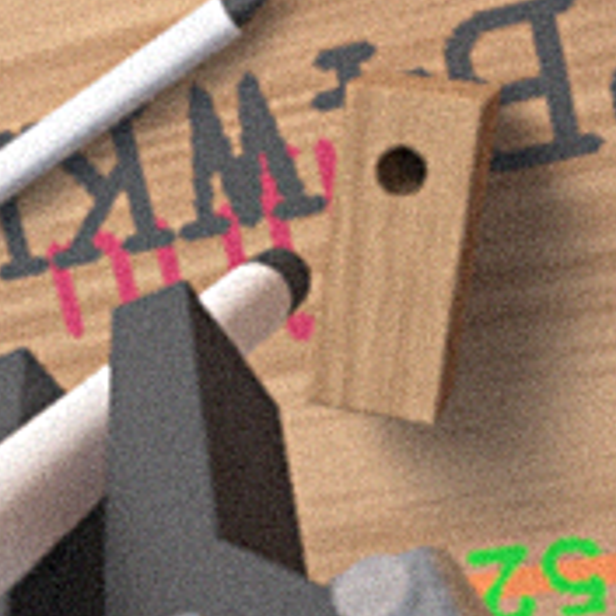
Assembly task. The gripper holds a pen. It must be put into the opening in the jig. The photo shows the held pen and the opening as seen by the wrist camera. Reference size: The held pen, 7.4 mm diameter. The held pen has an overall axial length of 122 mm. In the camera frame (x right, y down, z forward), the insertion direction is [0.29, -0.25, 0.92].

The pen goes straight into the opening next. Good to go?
Yes. It's lined up and straight, so guide it straight in.
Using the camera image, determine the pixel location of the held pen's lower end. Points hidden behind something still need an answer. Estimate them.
(280, 278)
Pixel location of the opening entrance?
(401, 172)
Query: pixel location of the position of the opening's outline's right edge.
(428, 173)
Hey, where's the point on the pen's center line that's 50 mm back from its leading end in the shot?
(150, 389)
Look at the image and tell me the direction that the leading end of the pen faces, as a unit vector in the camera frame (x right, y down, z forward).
[0.30, -0.25, 0.92]
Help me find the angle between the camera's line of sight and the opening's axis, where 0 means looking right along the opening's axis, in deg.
11°
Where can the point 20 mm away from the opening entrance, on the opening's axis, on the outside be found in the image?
(381, 189)
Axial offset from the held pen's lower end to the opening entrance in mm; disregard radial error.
Hard to tell from nearly end-on: roughly 66 to 95 mm. A look from the side would settle it.
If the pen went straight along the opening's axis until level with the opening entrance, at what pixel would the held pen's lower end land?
(401, 172)
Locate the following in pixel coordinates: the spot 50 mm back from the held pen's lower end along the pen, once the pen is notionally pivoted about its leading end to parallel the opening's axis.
(153, 389)
